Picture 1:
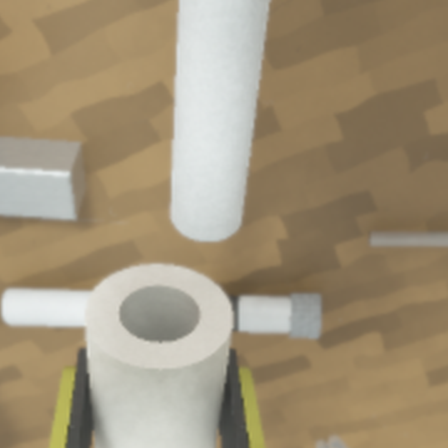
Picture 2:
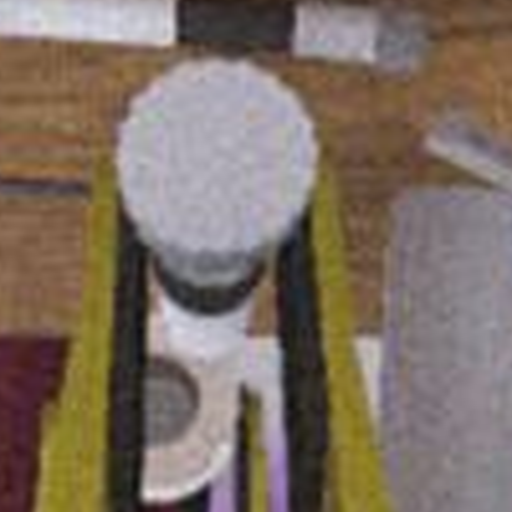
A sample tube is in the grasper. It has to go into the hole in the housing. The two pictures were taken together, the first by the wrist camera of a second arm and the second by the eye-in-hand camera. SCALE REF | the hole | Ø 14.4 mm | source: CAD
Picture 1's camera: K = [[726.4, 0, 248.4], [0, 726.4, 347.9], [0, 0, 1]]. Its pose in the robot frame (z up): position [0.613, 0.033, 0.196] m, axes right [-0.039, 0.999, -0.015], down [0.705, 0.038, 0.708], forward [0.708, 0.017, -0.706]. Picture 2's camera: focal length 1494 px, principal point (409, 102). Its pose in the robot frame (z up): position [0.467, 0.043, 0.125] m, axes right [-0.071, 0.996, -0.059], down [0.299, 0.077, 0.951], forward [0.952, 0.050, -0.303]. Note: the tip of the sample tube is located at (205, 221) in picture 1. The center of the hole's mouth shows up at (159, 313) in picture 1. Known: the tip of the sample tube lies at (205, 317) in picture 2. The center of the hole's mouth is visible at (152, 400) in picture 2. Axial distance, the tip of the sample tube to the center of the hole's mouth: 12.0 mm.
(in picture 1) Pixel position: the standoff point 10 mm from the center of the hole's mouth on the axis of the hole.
(161, 270)
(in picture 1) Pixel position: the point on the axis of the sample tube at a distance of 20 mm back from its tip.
(214, 119)
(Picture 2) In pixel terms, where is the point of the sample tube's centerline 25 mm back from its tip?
(206, 295)
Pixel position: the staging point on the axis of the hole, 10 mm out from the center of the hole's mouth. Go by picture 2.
(150, 396)
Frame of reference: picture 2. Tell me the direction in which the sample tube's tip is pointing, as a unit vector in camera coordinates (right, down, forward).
[-0.14, 0.25, 0.96]
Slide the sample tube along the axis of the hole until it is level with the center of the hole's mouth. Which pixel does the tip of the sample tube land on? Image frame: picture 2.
(204, 326)
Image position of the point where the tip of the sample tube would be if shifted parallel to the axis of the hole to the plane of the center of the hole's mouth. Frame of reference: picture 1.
(201, 272)
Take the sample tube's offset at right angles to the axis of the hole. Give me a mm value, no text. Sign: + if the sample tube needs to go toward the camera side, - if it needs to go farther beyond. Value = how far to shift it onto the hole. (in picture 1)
11.6
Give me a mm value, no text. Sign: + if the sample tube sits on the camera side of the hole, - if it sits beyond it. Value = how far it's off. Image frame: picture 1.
-11.6
